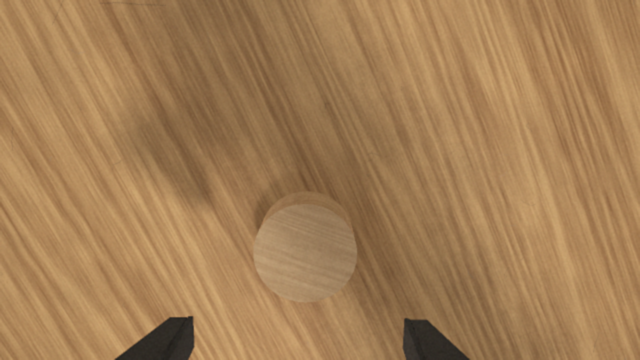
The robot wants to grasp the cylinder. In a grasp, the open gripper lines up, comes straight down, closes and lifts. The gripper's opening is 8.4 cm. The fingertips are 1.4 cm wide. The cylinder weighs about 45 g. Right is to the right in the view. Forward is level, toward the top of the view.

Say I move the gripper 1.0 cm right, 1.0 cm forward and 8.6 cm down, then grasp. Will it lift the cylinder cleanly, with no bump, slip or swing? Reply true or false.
true

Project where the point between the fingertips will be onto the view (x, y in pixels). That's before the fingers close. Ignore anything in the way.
(322, 238)

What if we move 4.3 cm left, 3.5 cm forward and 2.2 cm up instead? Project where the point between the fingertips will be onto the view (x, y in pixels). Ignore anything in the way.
(167, 272)

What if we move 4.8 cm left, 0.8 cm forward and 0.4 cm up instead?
(175, 319)

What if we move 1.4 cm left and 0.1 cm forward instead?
(263, 329)
